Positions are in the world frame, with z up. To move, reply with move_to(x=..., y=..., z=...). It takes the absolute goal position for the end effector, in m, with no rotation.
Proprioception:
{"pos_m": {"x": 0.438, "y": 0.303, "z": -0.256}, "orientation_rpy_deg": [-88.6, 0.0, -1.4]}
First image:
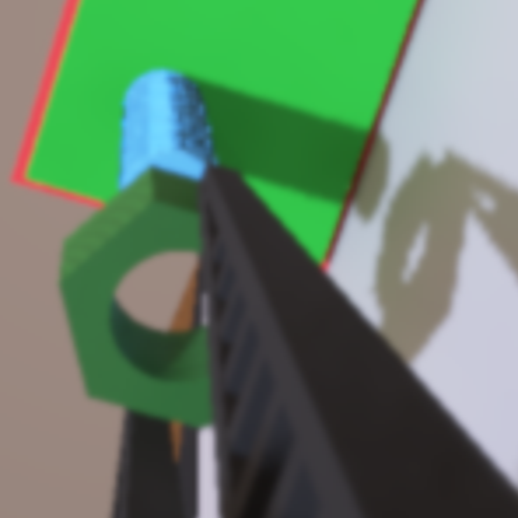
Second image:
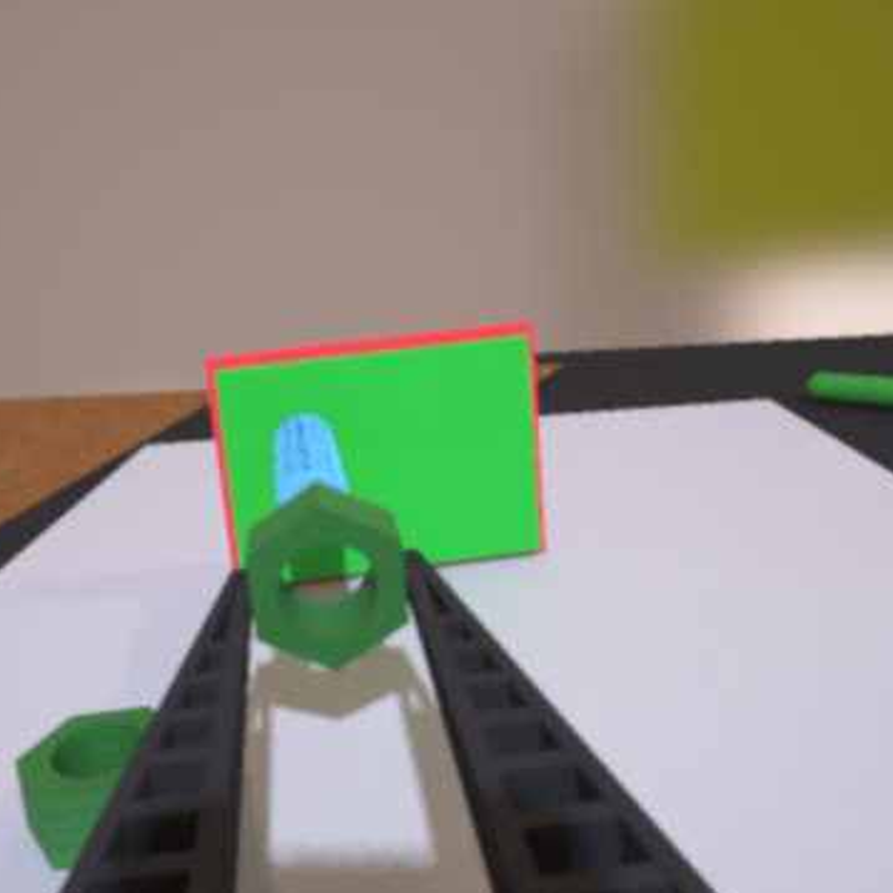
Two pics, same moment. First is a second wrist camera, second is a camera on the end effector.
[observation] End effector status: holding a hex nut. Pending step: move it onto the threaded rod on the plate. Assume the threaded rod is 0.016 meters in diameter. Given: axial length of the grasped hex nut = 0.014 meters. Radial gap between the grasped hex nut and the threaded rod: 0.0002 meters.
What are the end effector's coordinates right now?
{"x": 0.438, "y": 0.303, "z": -0.256}
